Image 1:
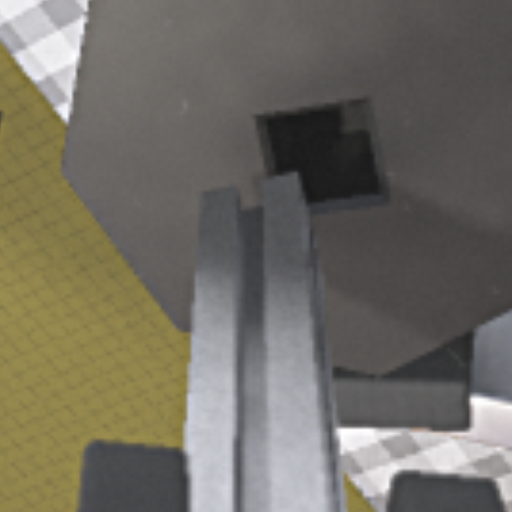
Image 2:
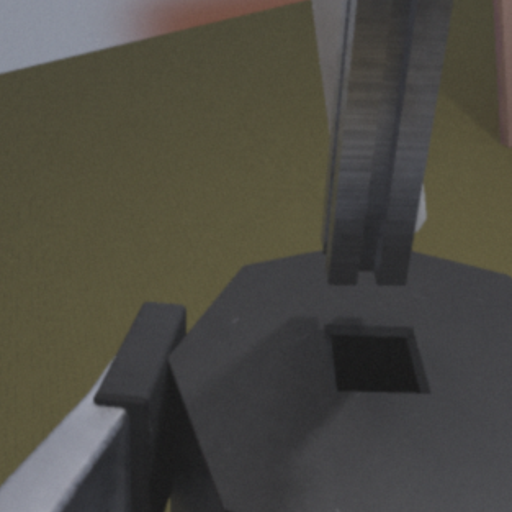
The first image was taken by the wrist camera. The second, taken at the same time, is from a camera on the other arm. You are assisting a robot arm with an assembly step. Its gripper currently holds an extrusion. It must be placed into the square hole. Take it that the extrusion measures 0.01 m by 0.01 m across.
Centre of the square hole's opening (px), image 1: [322, 159]
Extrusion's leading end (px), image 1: [260, 226]
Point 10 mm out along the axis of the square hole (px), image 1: [320, 198]
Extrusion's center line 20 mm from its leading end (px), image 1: [263, 319]
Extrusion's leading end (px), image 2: [361, 260]
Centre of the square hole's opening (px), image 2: [374, 356]
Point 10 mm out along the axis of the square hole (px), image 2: [382, 293]
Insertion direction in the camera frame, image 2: [-0.05, 0.92, 0.38]
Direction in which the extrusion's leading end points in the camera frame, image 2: [-0.05, 0.89, 0.45]
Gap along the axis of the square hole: 10.4 mm
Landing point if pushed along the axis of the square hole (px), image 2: [354, 324]
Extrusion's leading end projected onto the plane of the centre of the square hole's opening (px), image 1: [266, 184]
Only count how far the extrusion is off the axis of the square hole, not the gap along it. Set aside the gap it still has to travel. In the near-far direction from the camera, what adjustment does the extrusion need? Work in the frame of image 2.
Move it nearer the camera.
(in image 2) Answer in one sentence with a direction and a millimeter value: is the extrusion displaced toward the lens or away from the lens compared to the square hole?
It is displaced 5.9 mm away from the lens.
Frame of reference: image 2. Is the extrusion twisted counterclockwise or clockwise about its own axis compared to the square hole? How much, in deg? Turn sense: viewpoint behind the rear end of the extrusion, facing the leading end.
2° counterclockwise
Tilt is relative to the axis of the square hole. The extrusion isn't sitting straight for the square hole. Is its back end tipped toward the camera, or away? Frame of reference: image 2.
Toward
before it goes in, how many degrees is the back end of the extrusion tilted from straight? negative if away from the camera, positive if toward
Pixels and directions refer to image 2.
+4°
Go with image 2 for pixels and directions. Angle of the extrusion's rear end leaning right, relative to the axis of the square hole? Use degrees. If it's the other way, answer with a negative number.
1
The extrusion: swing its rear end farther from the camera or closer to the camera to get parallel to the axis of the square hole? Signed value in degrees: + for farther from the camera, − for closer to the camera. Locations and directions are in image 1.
1
